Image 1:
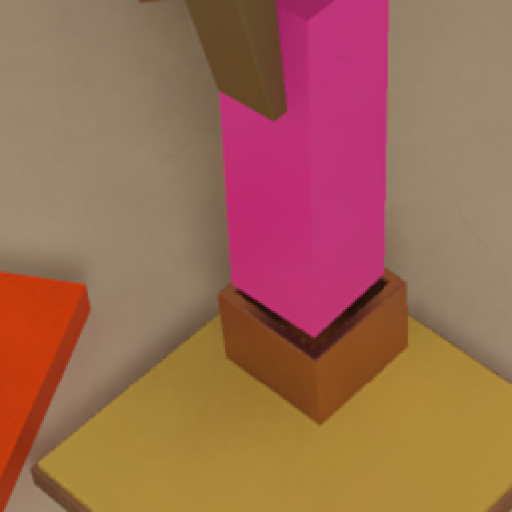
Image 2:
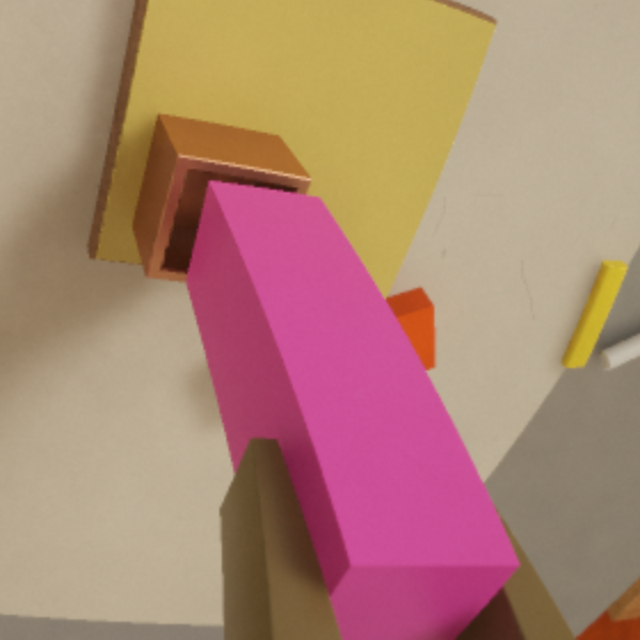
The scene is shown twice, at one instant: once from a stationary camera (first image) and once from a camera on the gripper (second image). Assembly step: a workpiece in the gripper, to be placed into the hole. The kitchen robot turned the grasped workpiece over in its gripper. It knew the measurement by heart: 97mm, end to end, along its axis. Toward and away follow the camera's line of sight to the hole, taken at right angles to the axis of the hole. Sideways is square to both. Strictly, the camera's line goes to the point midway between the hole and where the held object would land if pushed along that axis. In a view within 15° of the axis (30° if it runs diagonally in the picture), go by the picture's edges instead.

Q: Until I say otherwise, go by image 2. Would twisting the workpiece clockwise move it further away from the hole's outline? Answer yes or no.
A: No

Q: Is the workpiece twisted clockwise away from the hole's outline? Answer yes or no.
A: No

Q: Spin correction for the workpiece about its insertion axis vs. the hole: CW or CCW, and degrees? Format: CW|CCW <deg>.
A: CW 3

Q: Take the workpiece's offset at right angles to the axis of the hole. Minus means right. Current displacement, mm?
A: -4 mm

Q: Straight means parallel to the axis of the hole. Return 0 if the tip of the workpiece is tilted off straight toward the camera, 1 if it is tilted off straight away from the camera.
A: 1

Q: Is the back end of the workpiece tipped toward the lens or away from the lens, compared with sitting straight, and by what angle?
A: Toward the lens, 2°
